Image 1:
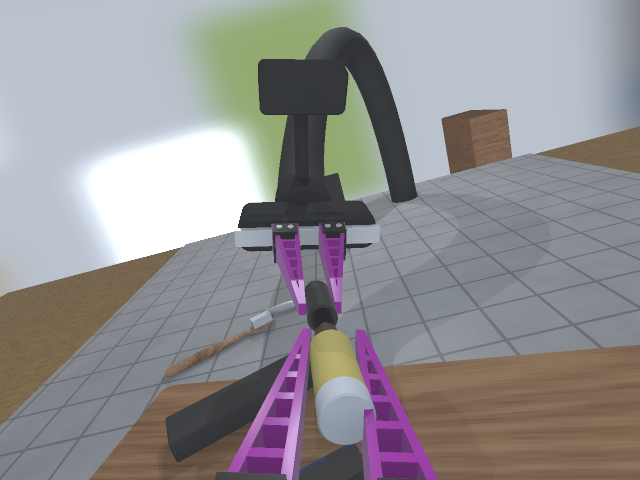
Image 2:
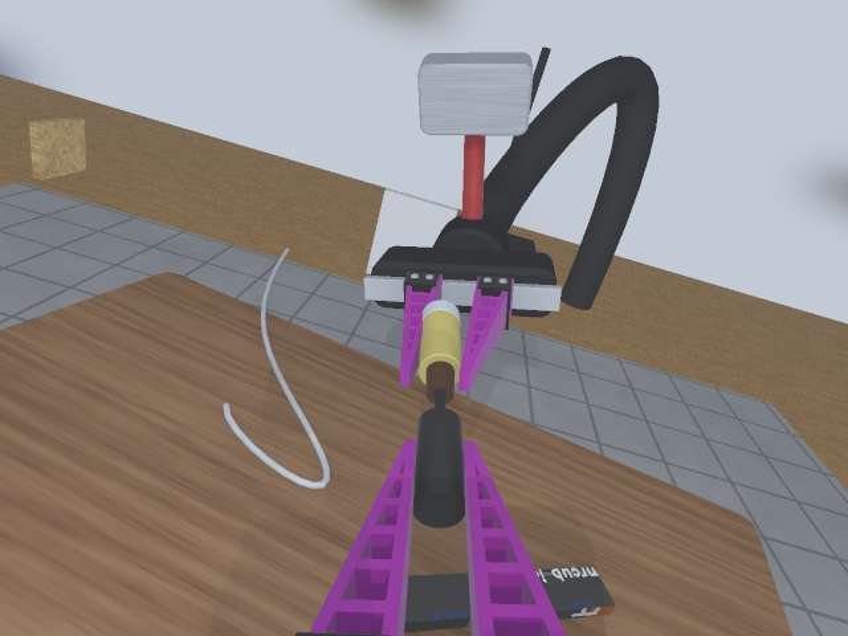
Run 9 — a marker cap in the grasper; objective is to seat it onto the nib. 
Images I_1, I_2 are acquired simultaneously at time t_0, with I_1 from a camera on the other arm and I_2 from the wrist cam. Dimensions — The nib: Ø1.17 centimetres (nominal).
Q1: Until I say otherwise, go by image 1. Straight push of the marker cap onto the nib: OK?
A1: Yes. It's lined up and straight, so slide it straight on.
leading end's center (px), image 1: [322, 319]
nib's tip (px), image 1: [324, 325]
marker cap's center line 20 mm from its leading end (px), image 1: [319, 303]
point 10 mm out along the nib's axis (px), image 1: [322, 316]
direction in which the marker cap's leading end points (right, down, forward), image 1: [0.09, 0.22, -0.97]
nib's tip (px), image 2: [439, 410]
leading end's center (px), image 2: [440, 423]
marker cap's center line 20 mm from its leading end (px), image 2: [439, 466]
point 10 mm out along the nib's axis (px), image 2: [439, 429]
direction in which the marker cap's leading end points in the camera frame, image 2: [0.03, -0.51, 0.86]
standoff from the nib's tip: 7.0 mm
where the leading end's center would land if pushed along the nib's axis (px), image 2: [440, 410]
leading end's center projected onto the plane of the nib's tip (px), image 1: [324, 325]
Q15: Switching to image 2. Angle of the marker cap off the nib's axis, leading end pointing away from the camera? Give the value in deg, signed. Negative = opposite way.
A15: 0
